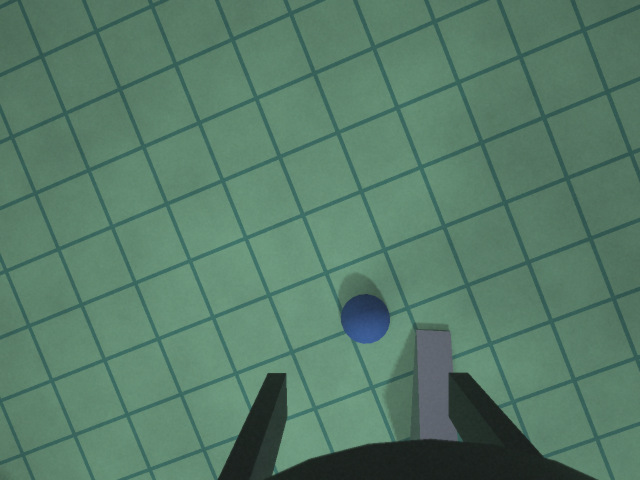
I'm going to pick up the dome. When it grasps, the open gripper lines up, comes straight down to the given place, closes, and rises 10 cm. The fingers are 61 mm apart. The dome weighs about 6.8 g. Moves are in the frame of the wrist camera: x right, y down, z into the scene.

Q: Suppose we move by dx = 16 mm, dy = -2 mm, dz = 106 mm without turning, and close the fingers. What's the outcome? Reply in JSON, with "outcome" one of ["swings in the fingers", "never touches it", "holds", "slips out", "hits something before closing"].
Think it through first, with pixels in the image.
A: Open fingertips: (324, 322) and (413, 321)
Their height above the table: 11 mm
Way in: clear.
The fingers overlap it by 6 mm from their tips.
They meet a corner or a slope.
That's too steep for friction to hold.
Answer: {"outcome": "slips out"}

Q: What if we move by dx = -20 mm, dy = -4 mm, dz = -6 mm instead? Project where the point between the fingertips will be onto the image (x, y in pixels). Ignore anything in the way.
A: (313, 389)

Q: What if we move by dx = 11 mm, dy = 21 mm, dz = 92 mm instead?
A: (365, 362)
